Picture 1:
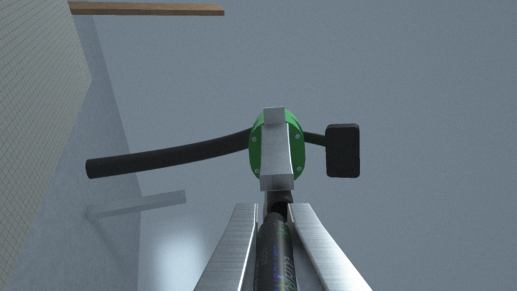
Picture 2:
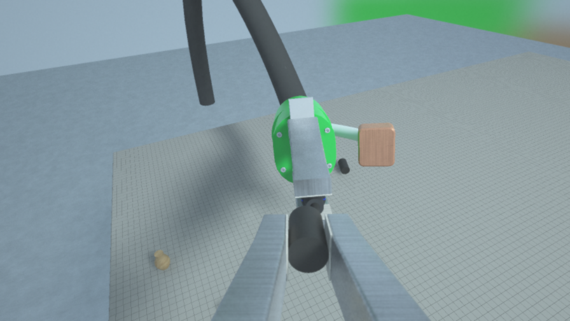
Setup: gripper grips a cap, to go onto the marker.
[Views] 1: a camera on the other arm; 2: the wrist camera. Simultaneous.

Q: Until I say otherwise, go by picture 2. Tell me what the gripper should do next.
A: Shift the cap 5.8 mm to the right and 4.6 mm away from the viewer. Then push it straight on.
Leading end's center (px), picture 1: (281,211)
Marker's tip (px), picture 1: (273,215)
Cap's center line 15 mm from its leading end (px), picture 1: (279,200)
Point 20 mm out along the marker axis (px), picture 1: (273,198)
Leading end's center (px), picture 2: (305,220)
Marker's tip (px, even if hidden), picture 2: (315,212)
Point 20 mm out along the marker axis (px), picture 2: (319,231)
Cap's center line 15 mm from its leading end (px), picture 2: (306,237)
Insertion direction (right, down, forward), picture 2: [0.02, -0.27, 0.96]
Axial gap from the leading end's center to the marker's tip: 16.7 mm
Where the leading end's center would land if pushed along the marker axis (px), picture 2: (304,206)
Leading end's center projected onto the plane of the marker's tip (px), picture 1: (282,225)
